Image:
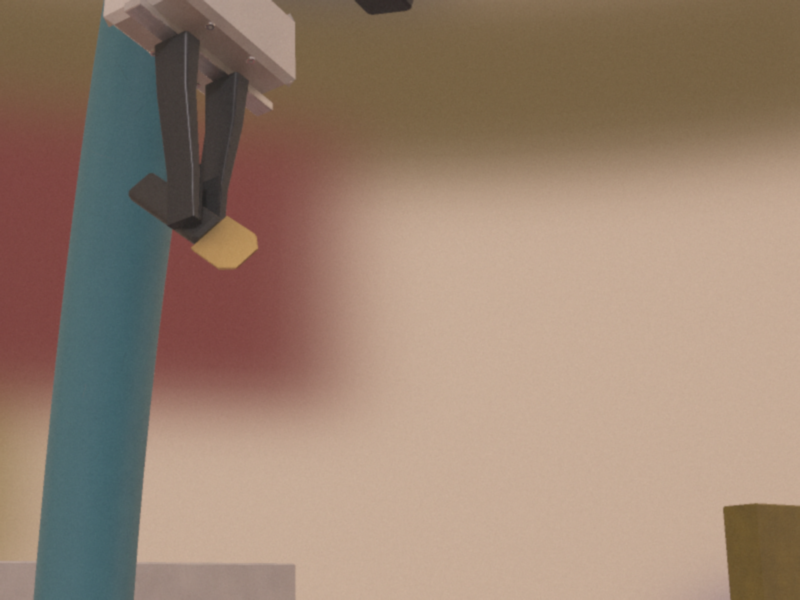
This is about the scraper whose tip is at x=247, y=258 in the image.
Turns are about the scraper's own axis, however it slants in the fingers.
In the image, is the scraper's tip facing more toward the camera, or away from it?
toward

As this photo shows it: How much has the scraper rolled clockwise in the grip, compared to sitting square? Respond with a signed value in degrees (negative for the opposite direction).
19
